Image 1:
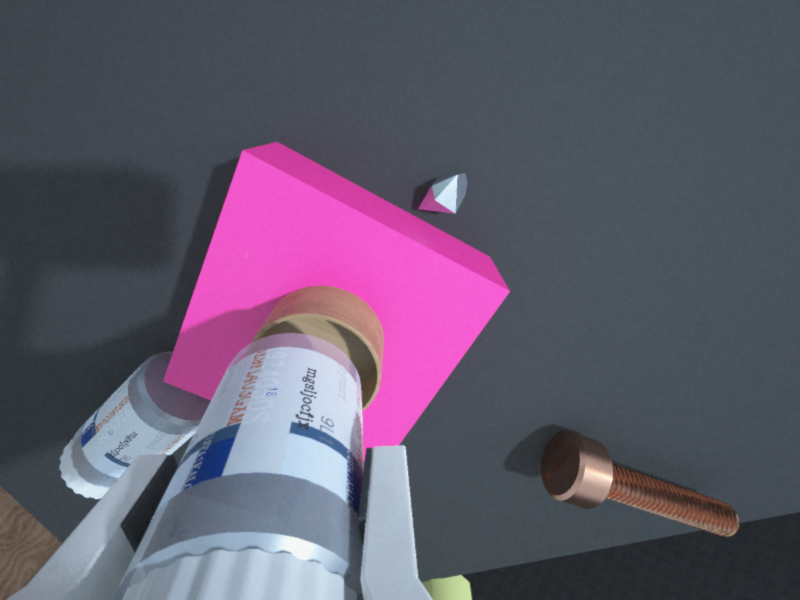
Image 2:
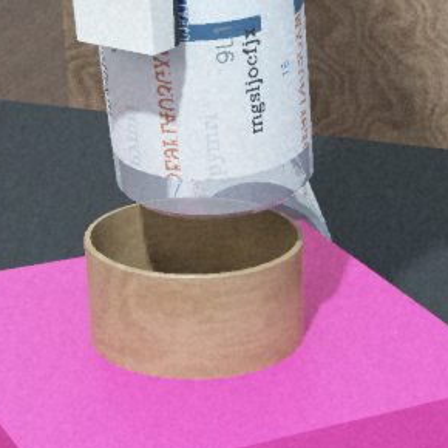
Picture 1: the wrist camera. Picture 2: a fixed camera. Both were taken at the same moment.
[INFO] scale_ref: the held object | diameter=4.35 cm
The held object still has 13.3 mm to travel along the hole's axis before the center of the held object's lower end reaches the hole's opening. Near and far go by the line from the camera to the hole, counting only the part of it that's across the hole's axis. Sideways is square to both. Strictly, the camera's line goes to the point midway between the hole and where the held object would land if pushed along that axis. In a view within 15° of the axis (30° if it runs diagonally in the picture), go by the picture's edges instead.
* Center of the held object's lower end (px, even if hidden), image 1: [294, 387]
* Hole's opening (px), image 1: [313, 374]
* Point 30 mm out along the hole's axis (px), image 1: [292, 434]
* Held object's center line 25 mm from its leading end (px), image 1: [282, 444]
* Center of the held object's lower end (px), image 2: [216, 178]
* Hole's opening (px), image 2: [194, 234]
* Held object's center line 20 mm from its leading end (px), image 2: [208, 94]
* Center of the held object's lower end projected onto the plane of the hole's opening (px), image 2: [217, 234]
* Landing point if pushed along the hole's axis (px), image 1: [303, 364]
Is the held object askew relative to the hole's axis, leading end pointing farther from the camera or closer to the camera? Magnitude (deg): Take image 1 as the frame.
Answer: 3 deg farther
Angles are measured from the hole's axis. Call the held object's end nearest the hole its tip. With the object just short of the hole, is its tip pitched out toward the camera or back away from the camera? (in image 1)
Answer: Back away from the camera
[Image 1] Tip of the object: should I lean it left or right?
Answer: Right.
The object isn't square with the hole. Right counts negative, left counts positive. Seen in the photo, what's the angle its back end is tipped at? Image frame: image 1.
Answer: -6°
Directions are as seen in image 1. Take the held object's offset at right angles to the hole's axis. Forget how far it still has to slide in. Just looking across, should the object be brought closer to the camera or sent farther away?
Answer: farther away
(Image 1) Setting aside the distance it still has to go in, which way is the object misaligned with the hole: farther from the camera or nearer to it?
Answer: Nearer
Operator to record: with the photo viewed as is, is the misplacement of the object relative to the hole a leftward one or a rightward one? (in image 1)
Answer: Leftward
